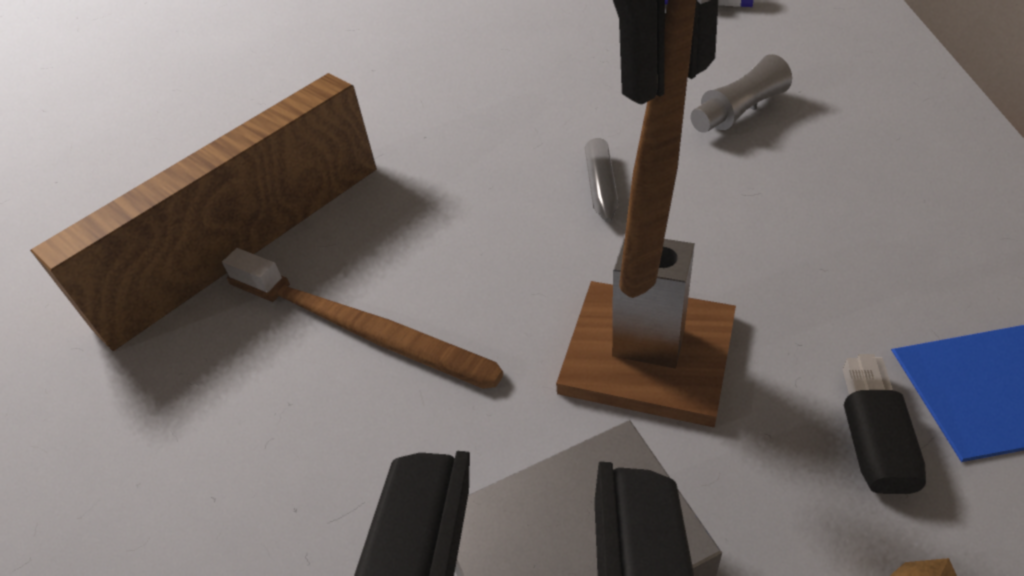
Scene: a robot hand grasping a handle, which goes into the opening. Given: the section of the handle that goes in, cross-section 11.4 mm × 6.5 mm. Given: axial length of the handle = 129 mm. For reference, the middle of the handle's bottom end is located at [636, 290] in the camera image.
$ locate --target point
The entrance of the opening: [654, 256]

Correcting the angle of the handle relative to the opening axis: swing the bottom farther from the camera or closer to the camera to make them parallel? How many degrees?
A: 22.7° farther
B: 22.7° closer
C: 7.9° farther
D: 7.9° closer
D
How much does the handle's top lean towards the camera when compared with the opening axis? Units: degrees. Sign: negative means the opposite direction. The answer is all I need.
7.9
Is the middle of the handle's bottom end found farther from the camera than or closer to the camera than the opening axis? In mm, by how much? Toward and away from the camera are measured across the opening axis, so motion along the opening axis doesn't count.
20.2 mm closer
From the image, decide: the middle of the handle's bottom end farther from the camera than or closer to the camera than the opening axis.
closer
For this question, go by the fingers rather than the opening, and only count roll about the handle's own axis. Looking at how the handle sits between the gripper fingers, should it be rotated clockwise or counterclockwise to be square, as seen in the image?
Counterclockwise
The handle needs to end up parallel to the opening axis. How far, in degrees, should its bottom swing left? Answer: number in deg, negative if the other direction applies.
-3.7
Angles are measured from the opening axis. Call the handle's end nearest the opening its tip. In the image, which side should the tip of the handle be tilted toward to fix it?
Right
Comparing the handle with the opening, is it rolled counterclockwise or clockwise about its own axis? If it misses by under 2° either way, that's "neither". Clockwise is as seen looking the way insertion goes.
counterclockwise
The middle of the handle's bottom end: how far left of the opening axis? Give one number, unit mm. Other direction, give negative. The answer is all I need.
4.8
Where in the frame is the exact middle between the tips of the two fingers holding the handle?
[669, 83]
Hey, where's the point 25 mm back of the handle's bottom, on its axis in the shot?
[644, 238]
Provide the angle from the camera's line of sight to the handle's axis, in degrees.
34.4
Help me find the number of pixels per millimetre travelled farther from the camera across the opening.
2.2
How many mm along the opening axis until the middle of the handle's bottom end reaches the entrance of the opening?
5.6 mm
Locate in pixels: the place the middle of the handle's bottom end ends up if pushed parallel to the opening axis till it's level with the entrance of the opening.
[636, 302]
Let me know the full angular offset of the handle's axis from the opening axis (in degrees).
8.7
